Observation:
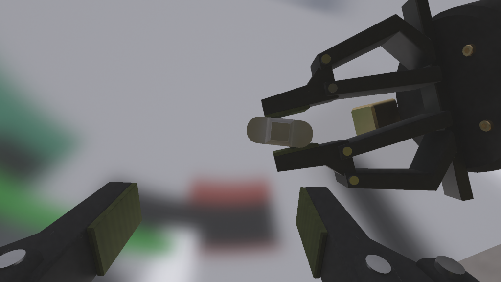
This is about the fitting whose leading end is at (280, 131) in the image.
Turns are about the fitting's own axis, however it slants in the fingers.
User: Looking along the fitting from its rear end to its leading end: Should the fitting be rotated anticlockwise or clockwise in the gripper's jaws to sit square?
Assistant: clockwise

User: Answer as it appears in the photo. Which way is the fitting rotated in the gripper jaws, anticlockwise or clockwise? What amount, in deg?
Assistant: clockwise, 19°

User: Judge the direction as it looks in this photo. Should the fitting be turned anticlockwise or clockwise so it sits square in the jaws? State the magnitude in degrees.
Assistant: anticlockwise, 19°
